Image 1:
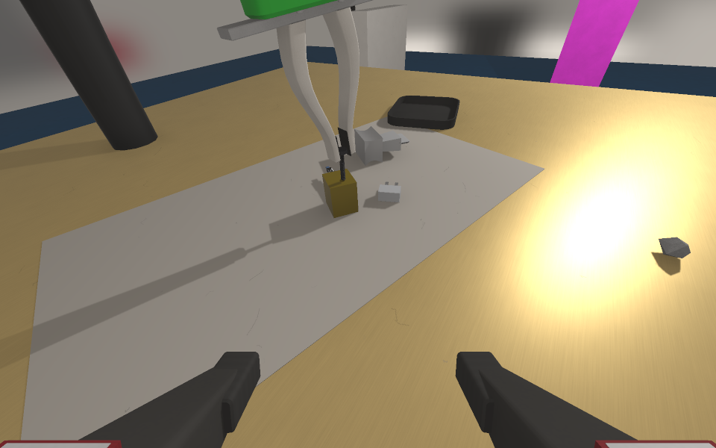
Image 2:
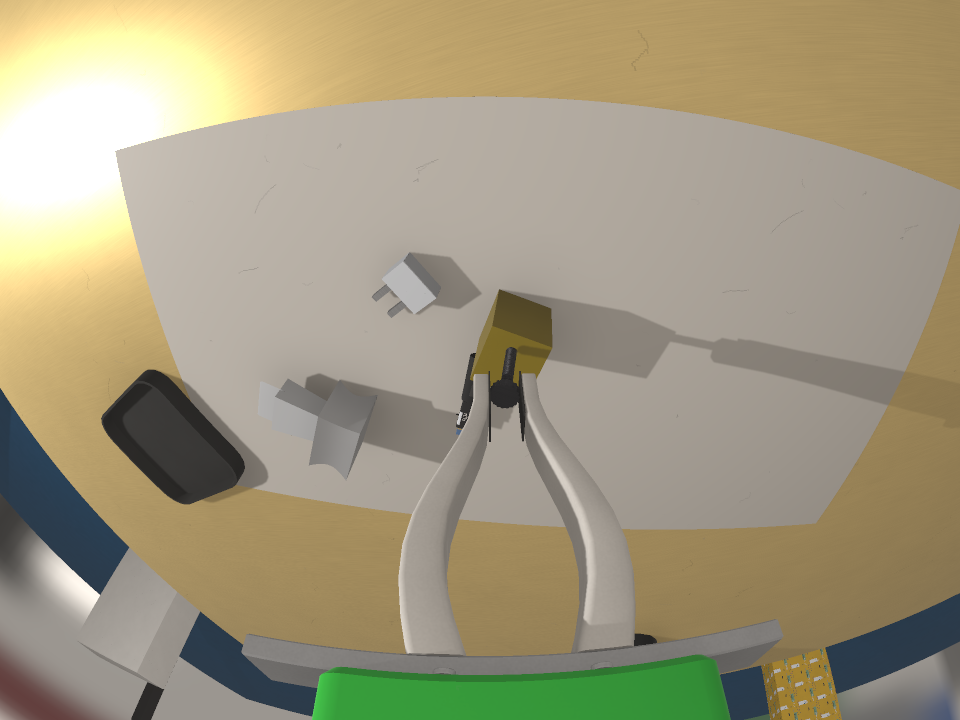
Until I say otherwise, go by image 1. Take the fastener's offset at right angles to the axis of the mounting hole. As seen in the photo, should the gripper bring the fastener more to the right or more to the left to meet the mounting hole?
It should bring it more to the left.

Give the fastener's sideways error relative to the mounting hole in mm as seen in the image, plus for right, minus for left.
+1.5 mm

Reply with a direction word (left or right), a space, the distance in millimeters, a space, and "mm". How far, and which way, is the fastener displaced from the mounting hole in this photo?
right 1.5 mm

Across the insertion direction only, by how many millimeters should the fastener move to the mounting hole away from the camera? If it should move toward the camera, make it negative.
+2.1 mm

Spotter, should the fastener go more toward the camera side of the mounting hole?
No

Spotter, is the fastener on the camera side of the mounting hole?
Yes
